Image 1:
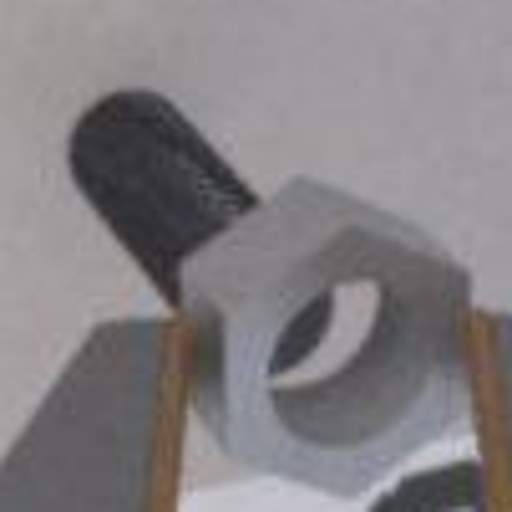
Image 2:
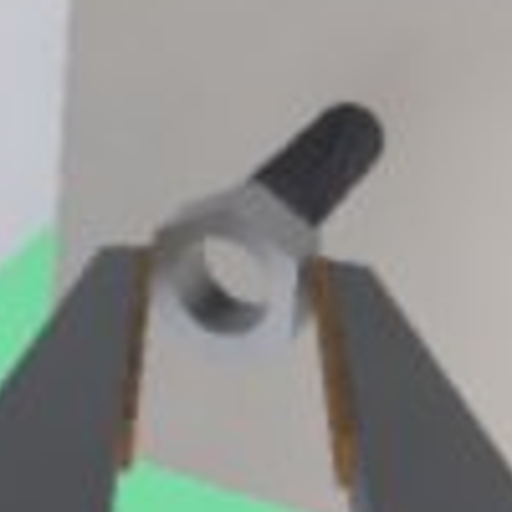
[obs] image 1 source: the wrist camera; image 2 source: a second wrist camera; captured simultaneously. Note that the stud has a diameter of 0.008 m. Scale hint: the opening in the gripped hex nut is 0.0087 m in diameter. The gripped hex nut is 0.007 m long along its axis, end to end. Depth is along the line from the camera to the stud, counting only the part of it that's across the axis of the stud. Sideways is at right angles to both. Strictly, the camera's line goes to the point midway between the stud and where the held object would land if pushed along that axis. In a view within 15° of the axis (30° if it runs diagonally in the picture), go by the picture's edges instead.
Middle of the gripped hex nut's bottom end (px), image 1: [299, 307]
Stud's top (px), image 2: [269, 216]
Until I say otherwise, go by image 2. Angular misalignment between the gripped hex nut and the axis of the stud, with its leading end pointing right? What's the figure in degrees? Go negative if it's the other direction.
0
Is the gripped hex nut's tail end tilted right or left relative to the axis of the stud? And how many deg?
0 deg
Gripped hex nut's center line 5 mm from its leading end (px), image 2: [229, 279]
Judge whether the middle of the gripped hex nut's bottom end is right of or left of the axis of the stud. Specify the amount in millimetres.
0 mm
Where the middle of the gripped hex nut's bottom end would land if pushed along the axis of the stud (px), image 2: [266, 240]
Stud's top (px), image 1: [269, 314]
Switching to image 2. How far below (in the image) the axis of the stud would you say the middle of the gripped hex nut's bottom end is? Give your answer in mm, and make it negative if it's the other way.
2
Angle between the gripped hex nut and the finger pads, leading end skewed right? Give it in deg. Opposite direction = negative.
22
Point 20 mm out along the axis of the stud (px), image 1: [426, 498]
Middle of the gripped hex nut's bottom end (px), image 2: [250, 257]
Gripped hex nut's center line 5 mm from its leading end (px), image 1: [336, 349]
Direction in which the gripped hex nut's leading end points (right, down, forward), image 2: [0.38, -0.24, 0.89]
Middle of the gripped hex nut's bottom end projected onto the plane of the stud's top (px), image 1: [269, 274]
